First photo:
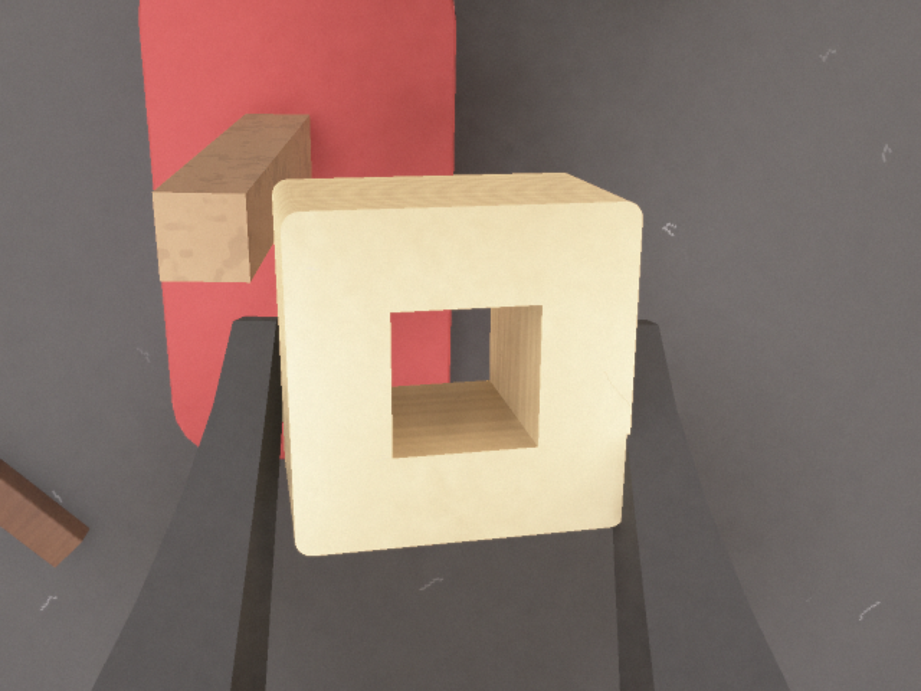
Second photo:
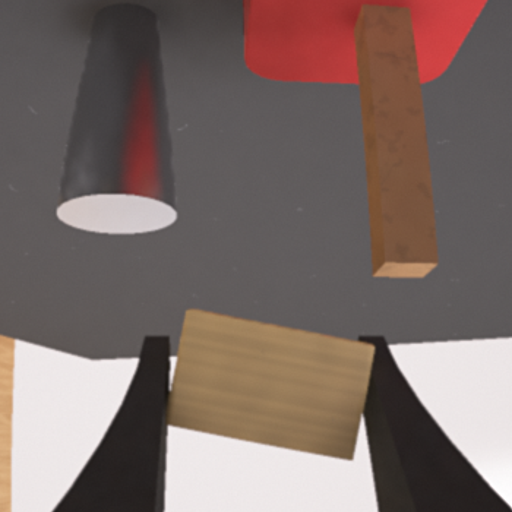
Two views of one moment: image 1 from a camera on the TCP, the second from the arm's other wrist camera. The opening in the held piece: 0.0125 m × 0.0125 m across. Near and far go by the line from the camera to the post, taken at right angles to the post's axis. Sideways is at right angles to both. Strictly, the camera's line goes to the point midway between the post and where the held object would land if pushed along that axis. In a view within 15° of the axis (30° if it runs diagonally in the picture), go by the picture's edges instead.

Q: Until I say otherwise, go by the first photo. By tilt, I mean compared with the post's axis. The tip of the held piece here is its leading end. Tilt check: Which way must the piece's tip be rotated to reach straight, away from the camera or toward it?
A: The tip must be rotated 8.3° toward the camera.
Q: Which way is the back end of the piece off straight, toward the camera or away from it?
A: Toward the camera, by 8.3°.
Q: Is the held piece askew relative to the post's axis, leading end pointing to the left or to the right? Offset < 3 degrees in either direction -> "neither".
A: left
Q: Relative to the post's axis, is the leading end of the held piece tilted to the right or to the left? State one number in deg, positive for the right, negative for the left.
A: -8.7
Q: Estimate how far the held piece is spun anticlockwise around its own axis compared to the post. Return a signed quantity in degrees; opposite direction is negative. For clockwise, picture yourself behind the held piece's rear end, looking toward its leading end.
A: 0.5
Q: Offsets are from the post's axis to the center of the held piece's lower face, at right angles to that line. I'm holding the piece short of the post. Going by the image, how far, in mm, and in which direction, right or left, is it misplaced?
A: 24.5 mm, right
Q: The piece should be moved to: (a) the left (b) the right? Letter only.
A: a
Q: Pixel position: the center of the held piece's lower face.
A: [428, 323]
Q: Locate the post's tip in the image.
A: [202, 238]
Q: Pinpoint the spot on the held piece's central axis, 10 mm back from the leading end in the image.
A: [448, 354]
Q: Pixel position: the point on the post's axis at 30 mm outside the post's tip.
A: [119, 337]
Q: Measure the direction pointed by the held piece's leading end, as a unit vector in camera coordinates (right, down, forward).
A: [-0.21, -0.29, 0.93]
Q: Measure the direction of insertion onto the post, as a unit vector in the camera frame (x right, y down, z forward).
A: [-0.01, -0.36, 0.93]
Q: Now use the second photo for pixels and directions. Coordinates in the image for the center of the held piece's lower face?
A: [274, 335]
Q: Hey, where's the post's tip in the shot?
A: [404, 270]
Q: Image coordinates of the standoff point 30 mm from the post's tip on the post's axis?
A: [411, 436]
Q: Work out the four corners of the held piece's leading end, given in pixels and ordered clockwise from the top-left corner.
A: [186, 307], [376, 345], [342, 358], [192, 328]
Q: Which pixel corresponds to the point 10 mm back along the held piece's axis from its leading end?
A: [263, 394]
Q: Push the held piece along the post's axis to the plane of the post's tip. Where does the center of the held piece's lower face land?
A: [273, 261]
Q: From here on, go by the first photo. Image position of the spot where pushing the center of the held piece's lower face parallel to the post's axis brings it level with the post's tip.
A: [430, 283]
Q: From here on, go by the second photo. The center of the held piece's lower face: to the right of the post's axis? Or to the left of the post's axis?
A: left
